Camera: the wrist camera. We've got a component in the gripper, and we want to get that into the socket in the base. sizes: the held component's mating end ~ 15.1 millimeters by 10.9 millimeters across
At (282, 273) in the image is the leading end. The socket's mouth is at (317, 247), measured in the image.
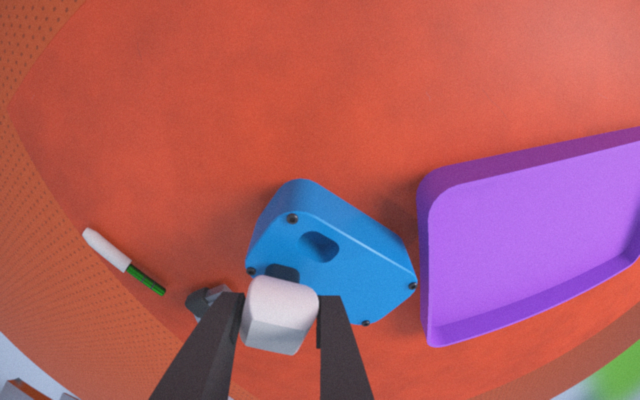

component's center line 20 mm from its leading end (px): (277, 309)
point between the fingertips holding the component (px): (280, 297)
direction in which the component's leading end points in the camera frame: [-0.01, -0.50, 0.87]

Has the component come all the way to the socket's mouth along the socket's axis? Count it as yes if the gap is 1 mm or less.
yes
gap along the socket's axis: 0 mm
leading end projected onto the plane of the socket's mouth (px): (282, 273)

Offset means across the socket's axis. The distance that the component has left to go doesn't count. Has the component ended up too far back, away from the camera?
Yes

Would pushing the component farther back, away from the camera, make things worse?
Yes

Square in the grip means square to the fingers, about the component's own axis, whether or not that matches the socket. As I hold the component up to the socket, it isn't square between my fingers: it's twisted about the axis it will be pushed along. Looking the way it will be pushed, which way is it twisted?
Clockwise

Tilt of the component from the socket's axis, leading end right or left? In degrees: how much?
0°

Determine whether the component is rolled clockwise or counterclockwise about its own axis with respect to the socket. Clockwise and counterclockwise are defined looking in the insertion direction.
counterclockwise

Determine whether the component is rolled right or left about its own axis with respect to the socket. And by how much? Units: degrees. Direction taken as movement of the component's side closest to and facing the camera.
17° left

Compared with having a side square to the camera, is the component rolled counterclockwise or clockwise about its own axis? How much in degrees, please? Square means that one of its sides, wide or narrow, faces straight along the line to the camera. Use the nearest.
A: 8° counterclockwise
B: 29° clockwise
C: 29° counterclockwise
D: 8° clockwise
D
